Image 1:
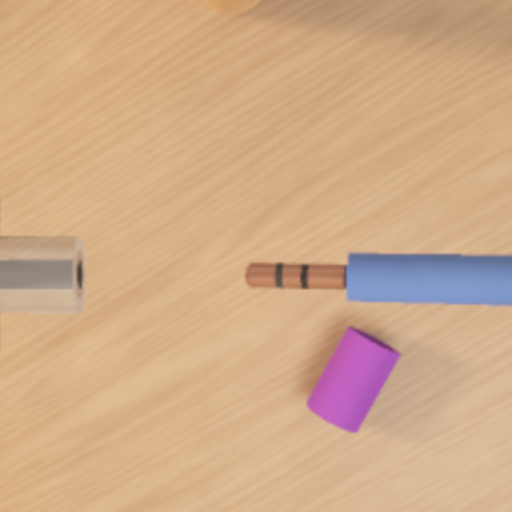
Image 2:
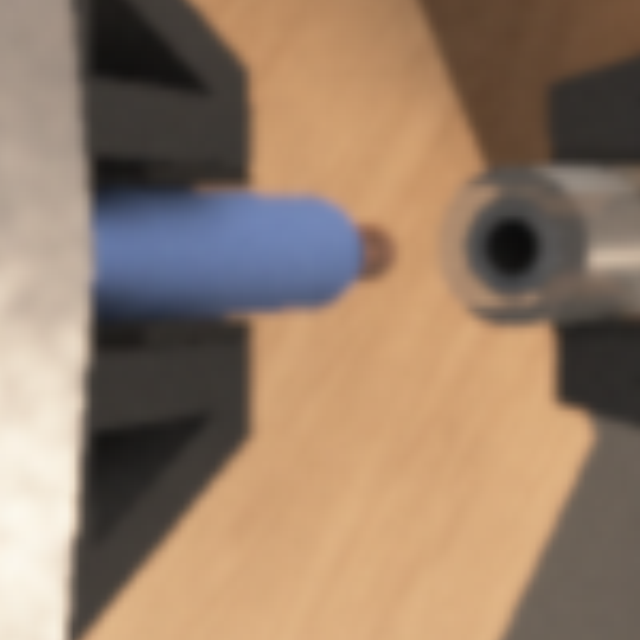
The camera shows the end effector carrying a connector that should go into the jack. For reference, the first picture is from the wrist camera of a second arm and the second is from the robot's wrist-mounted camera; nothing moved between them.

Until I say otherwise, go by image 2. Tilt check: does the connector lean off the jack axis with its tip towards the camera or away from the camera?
Away
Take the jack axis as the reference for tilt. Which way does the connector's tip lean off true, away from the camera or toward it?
Away
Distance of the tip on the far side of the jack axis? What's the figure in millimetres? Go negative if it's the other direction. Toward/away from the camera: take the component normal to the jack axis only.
0
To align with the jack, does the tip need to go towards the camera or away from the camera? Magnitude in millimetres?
0 mm
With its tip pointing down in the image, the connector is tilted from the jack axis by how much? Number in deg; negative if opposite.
1
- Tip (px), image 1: x=246, y=275
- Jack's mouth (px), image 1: x=79, y=274
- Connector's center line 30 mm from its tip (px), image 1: x=472, y=279
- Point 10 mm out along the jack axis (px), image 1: x=148, y=274
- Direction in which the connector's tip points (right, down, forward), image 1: [-0.95, -0.02, 0.31]
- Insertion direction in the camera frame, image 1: [-0.98, 0.00, 0.18]
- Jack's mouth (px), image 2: x=512, y=246
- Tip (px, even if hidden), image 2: x=372, y=252
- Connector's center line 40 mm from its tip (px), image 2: x=157, y=253
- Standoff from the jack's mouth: 24 mm
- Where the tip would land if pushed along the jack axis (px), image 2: x=510, y=245
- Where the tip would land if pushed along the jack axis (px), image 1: x=79, y=275
